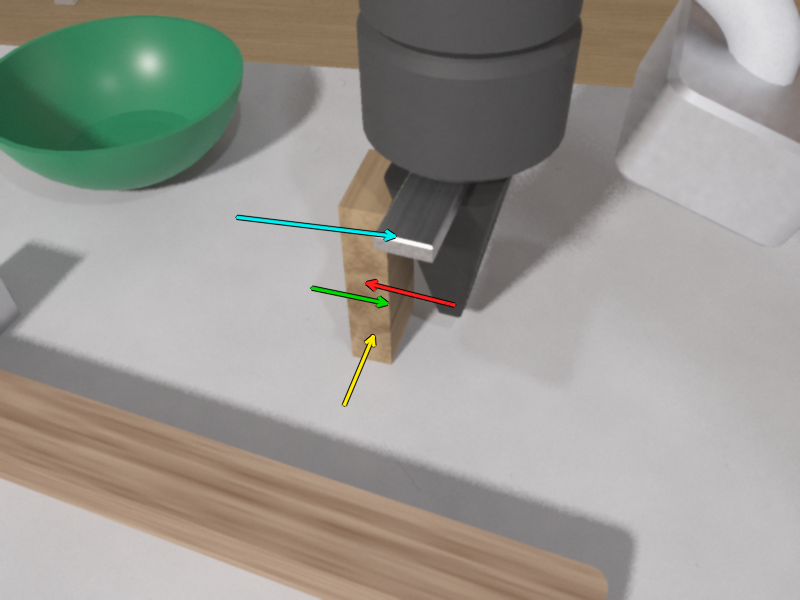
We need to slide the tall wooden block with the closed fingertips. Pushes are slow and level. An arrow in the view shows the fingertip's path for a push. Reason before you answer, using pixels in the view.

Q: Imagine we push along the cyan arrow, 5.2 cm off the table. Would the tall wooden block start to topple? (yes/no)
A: Center of mass: (380, 262)
Path: (237, 217) to (394, 236)
The push is 5.2 cm up, and the edge of the base is 0.8 cm past the center of mass.
Tipping takes table friction over about 0.2, and most tables have more.
Answer: yes
